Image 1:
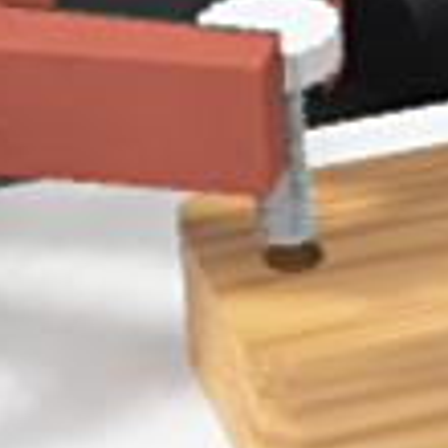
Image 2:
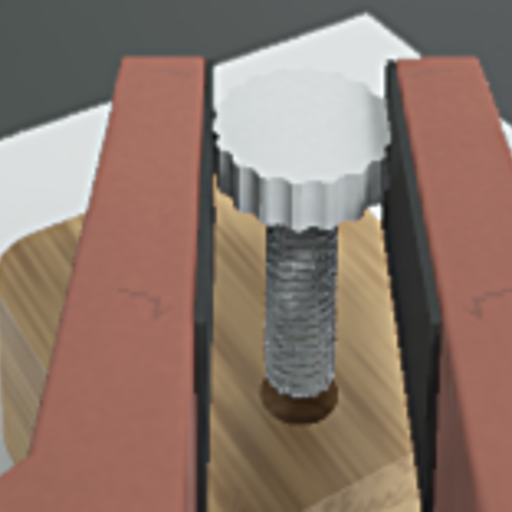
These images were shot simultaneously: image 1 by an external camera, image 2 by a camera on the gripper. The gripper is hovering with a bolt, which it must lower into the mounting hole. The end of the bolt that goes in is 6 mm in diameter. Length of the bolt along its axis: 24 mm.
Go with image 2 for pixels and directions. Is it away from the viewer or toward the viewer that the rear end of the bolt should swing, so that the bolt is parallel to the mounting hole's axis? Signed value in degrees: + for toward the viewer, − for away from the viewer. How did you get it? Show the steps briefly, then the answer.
If it were straight, the bolt would be seen about 46° from end-on
It's seen about 45° from end-on
Its rear end leans 46 - 45 = 1° toward the viewer, so its leading end points away from the viewer
Answer: -1
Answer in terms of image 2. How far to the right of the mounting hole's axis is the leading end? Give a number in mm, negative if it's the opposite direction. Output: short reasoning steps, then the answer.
Leading end at [299, 370], mounting hole at [299, 393]
Gap along the axis ≈ 2.9 mm
Pushed straight in, it lands at [299, 399]
Its miss has a component of 0.1 px to the right
Scale that way ≈ 11.95 px/mm
Offset = 0.1 / 11.95 = 0.0 mm
Answer: 0.0
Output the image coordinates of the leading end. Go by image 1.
[286, 231]
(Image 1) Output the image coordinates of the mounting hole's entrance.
[293, 256]
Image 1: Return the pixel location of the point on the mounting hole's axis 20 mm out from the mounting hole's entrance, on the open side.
[282, 89]
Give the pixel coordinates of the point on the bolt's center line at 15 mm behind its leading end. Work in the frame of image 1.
[274, 105]
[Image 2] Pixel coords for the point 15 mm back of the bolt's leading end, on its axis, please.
[302, 221]
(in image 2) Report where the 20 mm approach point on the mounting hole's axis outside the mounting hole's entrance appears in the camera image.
[302, 191]
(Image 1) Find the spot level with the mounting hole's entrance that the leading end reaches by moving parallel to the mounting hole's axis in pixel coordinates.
[288, 255]
